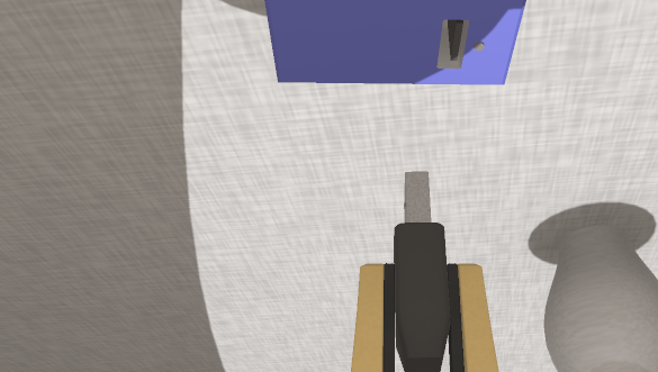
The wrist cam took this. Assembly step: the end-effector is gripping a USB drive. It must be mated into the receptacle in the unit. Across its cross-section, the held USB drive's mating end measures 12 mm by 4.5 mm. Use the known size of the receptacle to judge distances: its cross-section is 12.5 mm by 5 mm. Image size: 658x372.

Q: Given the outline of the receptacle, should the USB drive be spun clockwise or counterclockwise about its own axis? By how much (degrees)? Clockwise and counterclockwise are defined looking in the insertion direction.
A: 2 degrees clockwise
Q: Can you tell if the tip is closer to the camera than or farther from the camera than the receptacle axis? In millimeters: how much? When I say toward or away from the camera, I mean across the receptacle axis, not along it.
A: 13.5 mm farther
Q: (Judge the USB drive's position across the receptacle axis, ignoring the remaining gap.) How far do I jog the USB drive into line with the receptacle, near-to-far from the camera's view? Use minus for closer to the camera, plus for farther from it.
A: -13.5 mm
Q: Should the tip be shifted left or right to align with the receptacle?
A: right
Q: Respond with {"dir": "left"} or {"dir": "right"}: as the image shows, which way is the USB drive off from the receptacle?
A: {"dir": "left"}
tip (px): (415, 188)
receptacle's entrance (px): (452, 45)
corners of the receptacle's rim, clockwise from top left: (443, 19), (469, 20), (461, 68), (436, 68)
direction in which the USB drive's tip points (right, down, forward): [-0.02, -0.88, 0.48]
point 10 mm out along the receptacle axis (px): (455, 83)
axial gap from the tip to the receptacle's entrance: 24.1 mm
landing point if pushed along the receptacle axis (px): (411, 96)
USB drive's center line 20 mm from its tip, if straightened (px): (419, 278)
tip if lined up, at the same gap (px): (460, 142)
